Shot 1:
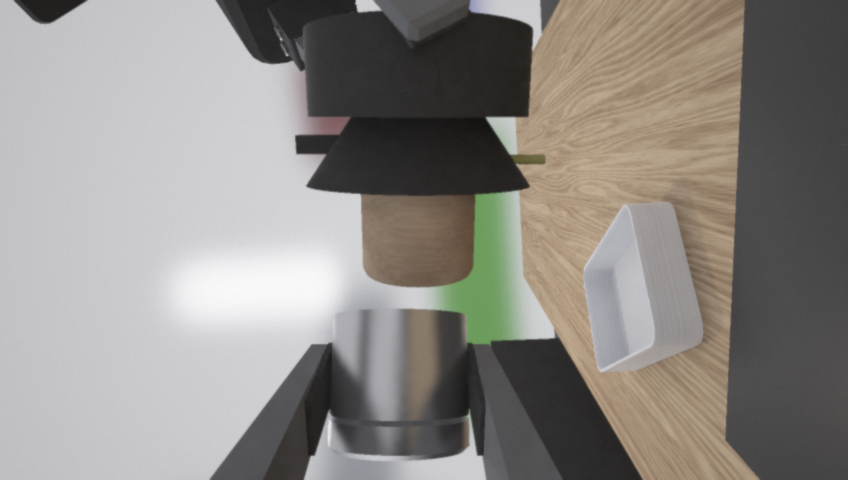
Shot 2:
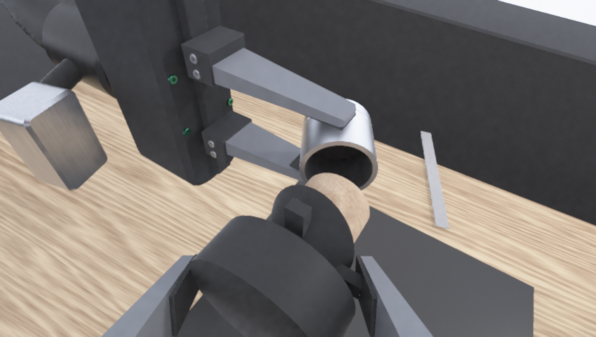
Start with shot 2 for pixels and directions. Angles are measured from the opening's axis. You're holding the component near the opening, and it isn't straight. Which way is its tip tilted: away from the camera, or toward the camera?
away
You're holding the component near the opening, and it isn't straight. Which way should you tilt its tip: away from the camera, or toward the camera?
toward
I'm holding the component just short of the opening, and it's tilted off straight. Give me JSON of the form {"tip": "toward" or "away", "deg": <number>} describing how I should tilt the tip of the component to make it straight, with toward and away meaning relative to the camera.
{"tip": "toward", "deg": 4}
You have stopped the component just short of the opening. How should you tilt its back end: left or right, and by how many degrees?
Right, 29°
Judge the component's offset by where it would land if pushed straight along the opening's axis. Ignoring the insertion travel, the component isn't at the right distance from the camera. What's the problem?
It's too far from the camera.
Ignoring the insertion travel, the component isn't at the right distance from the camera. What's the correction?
Bring it closer to the camera.
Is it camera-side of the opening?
No.
